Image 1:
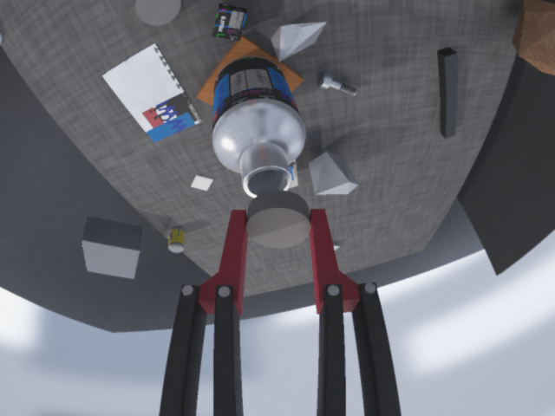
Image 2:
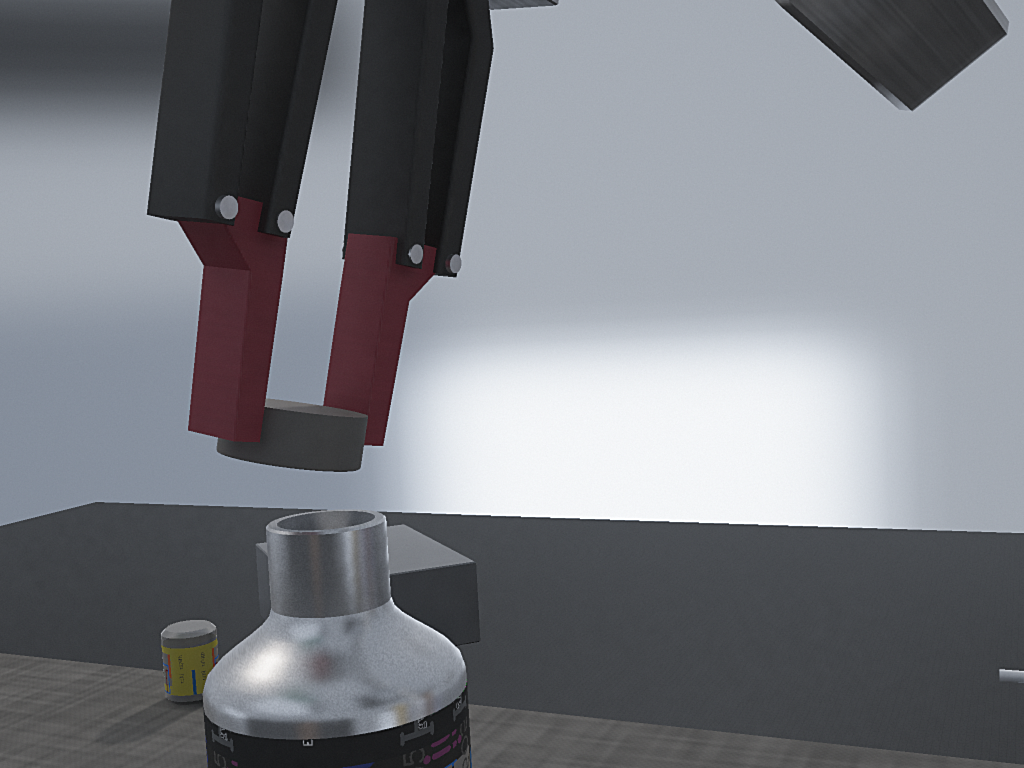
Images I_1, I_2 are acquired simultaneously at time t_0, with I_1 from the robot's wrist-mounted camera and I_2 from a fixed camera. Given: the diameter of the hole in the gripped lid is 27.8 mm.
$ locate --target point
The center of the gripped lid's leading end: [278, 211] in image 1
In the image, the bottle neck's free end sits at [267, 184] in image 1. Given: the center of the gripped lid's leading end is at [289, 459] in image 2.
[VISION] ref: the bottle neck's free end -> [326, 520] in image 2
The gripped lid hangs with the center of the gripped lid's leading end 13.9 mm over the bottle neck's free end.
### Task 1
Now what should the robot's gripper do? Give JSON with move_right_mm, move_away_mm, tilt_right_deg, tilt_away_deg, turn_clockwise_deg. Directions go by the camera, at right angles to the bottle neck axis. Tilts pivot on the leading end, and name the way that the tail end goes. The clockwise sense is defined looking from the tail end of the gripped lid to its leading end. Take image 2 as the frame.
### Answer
{"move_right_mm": 7.3, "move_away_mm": -2.5, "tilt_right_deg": -12, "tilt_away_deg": -1, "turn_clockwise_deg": 0}
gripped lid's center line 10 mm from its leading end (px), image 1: [278, 226]
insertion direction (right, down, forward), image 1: [-0.16, -0.80, 0.57]
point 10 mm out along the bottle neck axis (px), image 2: [323, 476]
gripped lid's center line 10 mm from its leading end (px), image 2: [295, 415]
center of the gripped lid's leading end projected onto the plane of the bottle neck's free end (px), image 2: [293, 520]
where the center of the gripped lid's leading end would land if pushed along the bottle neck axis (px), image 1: [274, 191]
